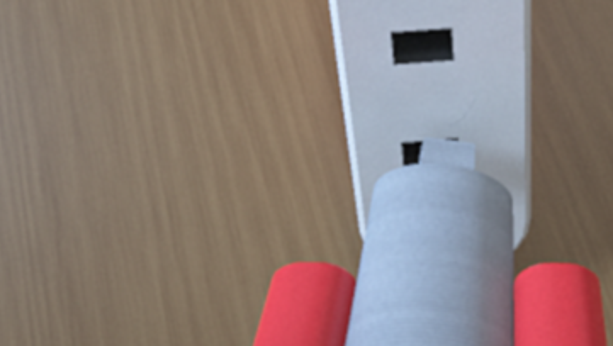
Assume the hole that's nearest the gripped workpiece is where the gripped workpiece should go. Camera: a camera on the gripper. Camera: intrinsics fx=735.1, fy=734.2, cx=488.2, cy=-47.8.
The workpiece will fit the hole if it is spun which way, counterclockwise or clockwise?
counterclockwise
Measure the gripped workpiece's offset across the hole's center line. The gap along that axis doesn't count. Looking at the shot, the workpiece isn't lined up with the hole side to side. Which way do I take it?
Left
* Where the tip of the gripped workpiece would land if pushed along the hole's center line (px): (447, 141)
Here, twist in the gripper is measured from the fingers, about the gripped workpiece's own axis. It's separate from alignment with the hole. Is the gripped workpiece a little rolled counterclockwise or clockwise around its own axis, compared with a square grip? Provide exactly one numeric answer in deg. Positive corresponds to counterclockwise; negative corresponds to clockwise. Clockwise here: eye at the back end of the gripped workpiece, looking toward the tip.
-11
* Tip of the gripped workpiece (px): (447, 149)
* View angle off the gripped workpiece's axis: 49°
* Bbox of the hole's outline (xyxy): [400, 137, 459, 170]
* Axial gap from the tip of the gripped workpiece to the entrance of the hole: 2.1 mm
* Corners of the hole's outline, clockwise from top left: (400, 142), (458, 137), (459, 166), (403, 170)
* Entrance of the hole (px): (430, 154)
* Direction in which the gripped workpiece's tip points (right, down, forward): [0.02, -0.56, 0.83]
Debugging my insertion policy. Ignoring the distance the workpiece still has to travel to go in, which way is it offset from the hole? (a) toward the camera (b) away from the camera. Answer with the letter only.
a
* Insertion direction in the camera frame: [-0.09, -0.42, 0.90]
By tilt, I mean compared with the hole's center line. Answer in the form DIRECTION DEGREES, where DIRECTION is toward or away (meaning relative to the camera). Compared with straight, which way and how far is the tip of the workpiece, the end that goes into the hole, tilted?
toward 9
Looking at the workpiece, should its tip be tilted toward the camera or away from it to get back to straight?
away
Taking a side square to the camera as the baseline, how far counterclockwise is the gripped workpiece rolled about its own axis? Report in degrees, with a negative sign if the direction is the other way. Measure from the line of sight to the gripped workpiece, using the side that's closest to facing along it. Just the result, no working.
-5
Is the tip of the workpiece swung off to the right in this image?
Yes.
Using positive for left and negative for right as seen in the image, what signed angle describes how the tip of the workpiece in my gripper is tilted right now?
-6°
